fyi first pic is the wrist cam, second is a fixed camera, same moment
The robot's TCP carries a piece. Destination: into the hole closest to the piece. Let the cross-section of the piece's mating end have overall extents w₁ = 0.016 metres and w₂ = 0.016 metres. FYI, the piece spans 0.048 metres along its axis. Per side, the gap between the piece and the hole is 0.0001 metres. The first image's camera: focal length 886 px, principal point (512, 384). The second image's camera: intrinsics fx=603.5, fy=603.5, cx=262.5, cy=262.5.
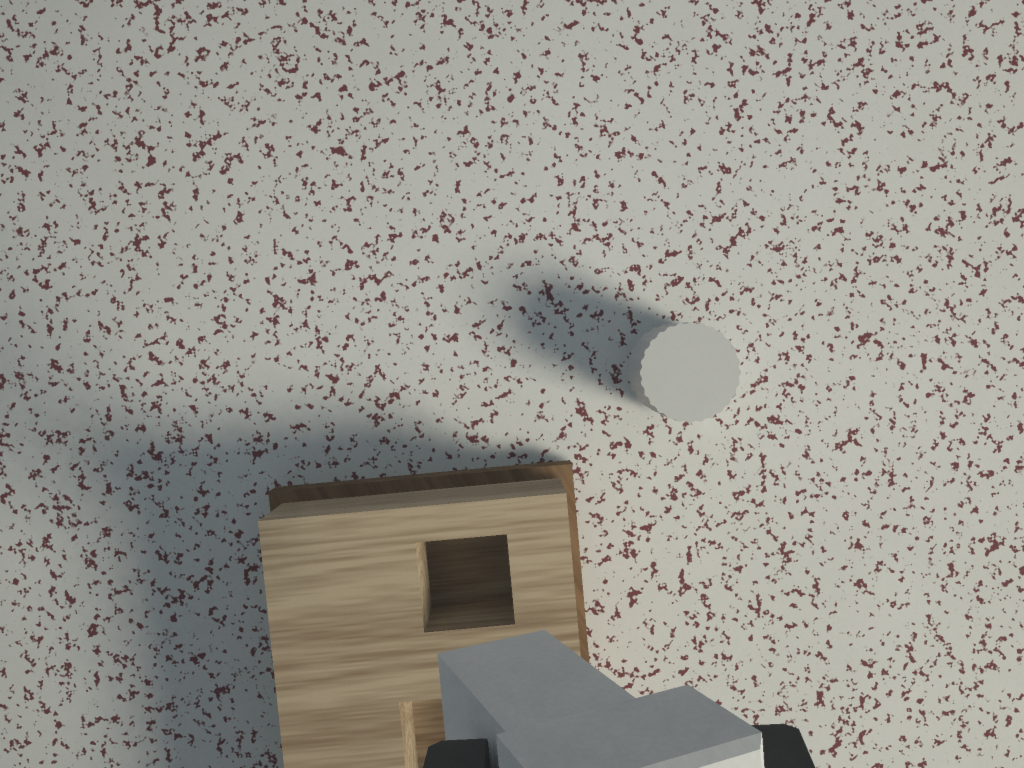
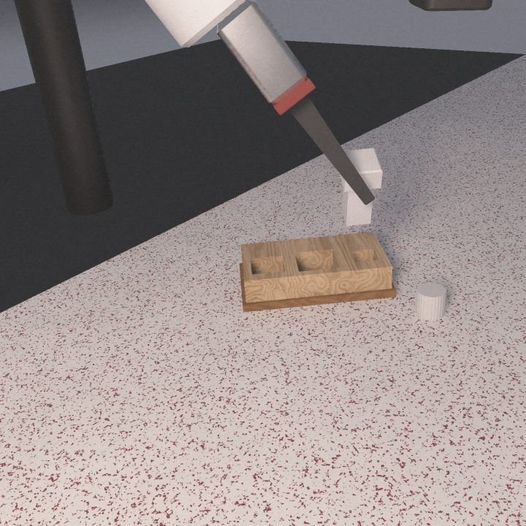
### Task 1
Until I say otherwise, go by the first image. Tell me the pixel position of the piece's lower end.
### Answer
(496, 695)

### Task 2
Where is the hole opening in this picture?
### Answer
(465, 583)

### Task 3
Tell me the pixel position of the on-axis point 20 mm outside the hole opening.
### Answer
(459, 618)

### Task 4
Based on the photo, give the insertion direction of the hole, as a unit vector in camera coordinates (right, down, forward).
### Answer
[-0.01, -0.05, 1.00]

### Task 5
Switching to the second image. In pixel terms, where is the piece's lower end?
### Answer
(355, 216)

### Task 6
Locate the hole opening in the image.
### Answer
(364, 255)

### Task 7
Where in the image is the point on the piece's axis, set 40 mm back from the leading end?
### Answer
(359, 170)

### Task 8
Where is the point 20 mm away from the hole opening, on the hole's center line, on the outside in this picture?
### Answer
(365, 229)

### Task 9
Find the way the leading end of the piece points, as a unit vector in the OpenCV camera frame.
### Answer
[0.06, 0.65, 0.75]

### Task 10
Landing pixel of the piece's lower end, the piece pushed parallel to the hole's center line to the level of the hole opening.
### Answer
(355, 259)

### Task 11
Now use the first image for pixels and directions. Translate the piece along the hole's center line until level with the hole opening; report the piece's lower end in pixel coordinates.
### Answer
(498, 622)

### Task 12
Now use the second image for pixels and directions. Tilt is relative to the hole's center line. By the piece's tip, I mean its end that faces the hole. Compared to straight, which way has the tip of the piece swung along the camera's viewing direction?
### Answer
Away from the camera

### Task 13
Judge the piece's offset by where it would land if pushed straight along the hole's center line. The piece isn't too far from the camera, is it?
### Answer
No, it isn't.

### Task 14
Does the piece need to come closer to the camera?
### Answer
No.

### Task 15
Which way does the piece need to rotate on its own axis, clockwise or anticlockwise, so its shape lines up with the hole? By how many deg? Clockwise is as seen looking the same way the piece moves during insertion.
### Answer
0 degrees

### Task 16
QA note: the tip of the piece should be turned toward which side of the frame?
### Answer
Right

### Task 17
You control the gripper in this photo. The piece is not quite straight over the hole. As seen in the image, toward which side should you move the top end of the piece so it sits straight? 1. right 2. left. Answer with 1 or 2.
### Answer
2
